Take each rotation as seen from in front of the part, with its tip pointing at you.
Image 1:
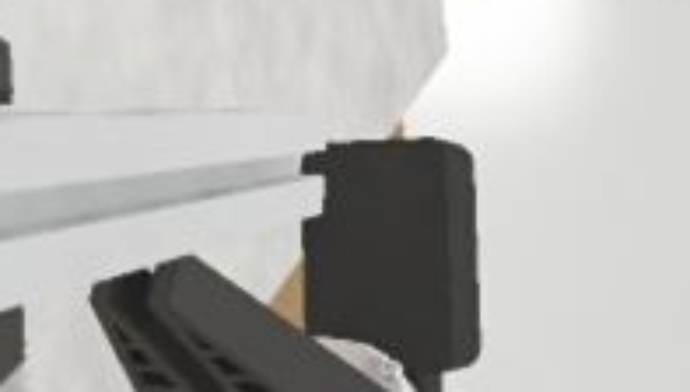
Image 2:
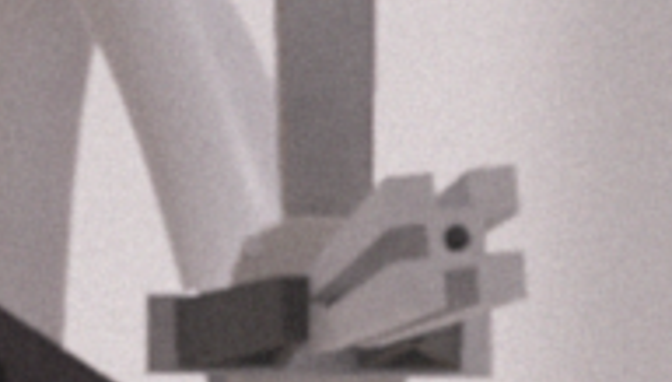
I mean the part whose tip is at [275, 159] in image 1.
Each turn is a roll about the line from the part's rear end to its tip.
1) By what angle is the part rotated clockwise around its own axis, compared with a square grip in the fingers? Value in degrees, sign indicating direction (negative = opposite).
-6.8
